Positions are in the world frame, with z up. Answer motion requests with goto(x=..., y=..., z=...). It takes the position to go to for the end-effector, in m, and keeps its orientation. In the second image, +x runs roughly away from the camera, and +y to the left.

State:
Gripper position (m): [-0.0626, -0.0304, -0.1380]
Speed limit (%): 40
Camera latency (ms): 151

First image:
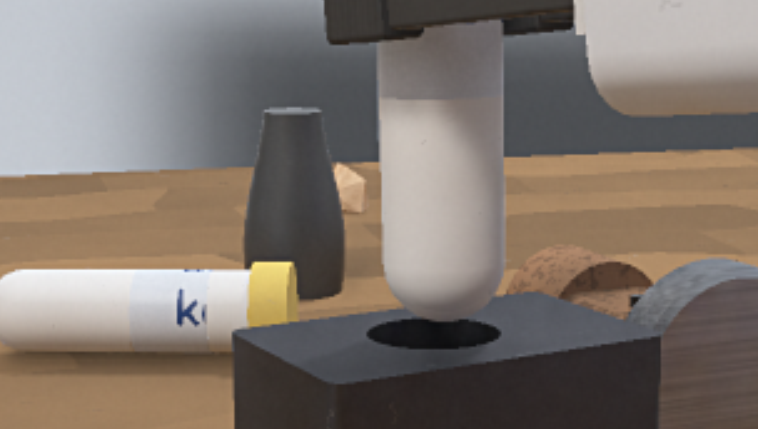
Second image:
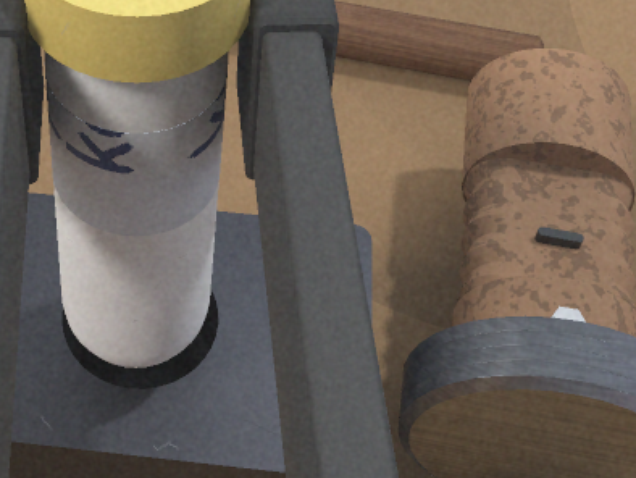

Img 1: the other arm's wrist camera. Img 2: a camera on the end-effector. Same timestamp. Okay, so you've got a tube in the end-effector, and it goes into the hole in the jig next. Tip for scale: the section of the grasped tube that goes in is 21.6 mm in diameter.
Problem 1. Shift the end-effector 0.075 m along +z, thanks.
goto(x=-0.0626, y=-0.0304, z=-0.0630)
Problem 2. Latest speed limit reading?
40%
